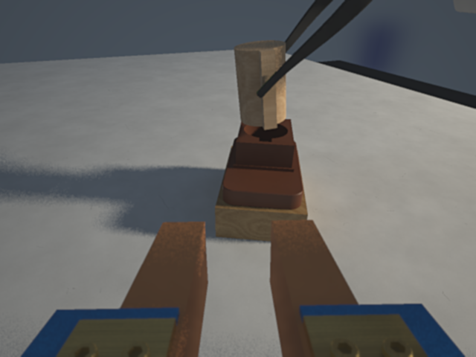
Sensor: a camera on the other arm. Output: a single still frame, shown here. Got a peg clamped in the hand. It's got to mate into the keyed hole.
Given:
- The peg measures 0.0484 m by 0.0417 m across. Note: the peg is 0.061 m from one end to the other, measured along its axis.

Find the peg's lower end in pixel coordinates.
(263, 117)
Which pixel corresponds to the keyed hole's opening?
(265, 129)
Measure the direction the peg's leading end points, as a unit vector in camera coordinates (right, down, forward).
[0.09, 0.83, 0.55]
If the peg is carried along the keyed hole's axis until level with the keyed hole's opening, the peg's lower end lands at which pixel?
(262, 131)
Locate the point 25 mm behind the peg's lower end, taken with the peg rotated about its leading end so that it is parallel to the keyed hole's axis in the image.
(264, 89)
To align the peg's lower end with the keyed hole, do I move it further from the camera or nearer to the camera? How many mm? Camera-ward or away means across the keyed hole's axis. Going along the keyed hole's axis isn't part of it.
Unclear from this view: somewhere between 2.0 mm further and 13.0 mm further. A closer look or another angle would help.
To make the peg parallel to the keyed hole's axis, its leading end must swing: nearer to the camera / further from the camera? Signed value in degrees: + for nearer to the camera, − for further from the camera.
2.0
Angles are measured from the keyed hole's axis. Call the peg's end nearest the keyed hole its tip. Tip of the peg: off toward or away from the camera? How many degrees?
Away, 2.0°
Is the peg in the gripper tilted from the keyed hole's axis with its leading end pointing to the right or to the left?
Right
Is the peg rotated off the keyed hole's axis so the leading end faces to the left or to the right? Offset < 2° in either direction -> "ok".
Right
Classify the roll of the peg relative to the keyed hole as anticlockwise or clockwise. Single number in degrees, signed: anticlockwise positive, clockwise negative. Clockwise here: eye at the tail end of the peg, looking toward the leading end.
15.2
